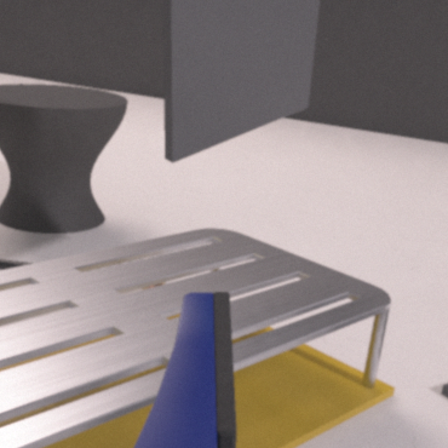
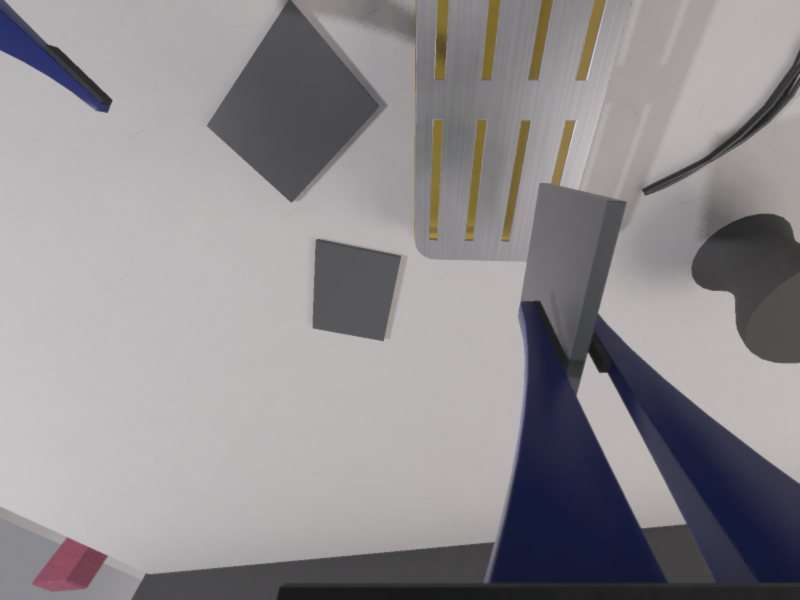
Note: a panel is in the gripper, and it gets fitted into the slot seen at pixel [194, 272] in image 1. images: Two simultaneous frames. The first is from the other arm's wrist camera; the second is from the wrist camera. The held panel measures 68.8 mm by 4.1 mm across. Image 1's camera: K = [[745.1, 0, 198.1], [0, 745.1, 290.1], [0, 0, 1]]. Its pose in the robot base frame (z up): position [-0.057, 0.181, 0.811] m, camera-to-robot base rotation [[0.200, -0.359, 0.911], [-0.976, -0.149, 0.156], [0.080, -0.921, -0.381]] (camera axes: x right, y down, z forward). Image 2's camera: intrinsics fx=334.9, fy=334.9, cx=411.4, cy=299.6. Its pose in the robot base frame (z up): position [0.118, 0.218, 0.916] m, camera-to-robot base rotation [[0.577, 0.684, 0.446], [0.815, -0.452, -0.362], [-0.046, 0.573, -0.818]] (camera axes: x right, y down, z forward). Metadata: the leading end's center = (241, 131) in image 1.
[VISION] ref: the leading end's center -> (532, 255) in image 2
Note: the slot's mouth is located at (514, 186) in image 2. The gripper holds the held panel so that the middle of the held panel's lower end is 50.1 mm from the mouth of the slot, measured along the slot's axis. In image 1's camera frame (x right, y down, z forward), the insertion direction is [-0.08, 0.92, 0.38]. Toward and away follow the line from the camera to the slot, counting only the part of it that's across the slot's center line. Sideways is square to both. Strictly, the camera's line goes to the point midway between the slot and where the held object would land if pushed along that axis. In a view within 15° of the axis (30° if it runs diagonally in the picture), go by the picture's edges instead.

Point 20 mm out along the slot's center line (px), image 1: (198, 220)
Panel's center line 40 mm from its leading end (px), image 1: (246, 20)
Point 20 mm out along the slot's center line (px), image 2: (522, 197)
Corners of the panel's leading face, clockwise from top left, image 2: (539, 182), (548, 183), (525, 317), (517, 316)
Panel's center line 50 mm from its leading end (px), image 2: (550, 287)
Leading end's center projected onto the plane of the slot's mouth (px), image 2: (512, 218)
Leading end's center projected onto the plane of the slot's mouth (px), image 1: (227, 261)
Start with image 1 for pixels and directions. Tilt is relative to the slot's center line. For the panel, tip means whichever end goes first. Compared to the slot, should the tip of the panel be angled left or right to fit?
Left.
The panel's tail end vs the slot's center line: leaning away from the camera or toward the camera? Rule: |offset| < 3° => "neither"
Toward
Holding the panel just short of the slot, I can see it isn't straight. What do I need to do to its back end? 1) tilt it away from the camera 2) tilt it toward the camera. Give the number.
1
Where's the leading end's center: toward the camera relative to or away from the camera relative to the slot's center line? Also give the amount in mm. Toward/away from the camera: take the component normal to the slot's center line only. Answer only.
Away, 15.0 mm
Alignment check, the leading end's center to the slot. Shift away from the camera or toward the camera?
Toward
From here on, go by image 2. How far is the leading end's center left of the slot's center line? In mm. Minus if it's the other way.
10.4
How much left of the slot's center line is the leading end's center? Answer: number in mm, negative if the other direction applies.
10.4
